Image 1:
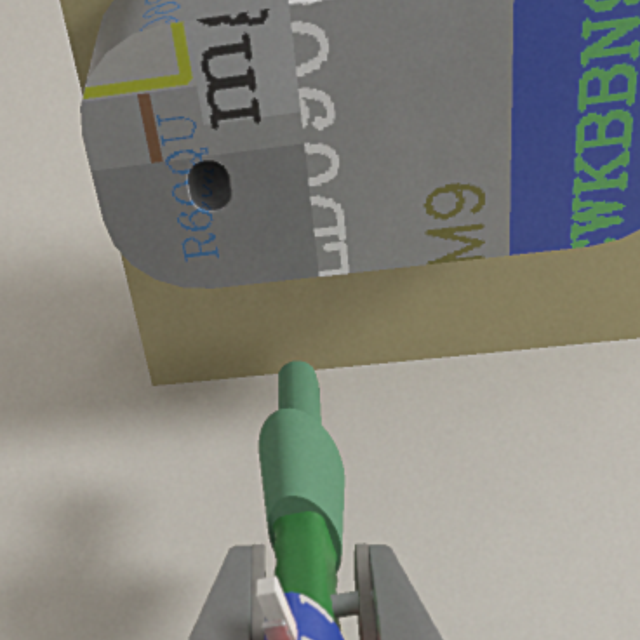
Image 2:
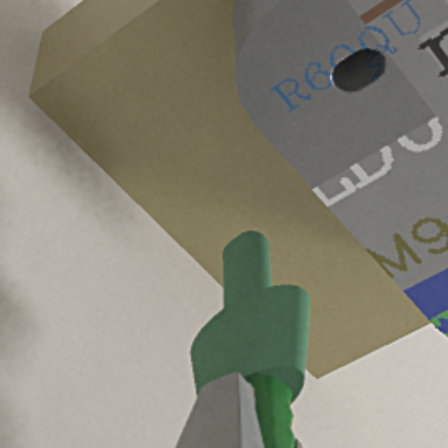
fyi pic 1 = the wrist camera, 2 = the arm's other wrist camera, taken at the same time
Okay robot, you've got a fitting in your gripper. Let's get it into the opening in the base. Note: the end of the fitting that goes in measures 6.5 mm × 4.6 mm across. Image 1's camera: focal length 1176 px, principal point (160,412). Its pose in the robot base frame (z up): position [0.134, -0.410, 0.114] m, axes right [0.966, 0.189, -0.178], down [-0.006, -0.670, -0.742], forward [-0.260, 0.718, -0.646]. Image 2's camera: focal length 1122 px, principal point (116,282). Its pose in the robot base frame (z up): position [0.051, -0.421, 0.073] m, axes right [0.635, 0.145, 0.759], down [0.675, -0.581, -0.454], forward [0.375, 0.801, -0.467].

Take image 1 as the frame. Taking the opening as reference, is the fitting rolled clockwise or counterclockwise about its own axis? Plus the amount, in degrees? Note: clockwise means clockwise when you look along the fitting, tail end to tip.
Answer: counterclockwise, 8.3°
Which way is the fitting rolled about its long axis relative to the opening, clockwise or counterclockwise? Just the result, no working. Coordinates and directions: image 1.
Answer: counterclockwise
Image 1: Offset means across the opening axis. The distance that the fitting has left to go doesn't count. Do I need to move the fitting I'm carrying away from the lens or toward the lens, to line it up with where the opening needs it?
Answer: I need to move it toward the lens.
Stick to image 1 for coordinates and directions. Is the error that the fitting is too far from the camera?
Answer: Yes
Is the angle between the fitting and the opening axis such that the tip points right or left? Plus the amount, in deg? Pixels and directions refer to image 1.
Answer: 0.0°
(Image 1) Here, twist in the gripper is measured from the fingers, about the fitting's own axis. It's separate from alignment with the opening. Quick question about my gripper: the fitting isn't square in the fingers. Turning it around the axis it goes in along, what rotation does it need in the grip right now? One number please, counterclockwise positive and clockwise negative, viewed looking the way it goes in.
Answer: -14.0°
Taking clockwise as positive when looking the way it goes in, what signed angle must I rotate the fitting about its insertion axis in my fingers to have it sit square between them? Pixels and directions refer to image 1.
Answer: 14.0°
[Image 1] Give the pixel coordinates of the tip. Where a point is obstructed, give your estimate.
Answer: (298,380)
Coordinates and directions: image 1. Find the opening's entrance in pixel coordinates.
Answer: (209,186)
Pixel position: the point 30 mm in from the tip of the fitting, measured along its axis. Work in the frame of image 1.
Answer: (306,565)
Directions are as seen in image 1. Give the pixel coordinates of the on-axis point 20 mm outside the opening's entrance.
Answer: (203,285)
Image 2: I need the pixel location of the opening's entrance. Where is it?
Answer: (358,71)
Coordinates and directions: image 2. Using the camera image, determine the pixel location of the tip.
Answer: (245,247)
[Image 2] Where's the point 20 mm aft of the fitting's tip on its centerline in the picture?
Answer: (249,358)
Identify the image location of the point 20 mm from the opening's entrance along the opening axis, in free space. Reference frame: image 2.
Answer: (376,167)
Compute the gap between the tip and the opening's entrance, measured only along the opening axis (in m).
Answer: 0.0094 m
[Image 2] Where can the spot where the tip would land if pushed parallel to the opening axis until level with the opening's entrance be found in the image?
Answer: (244,203)
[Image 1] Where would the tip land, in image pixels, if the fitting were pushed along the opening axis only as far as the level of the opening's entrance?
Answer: (296,333)
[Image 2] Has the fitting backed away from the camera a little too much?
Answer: Yes
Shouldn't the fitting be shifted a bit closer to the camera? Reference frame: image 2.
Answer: Yes
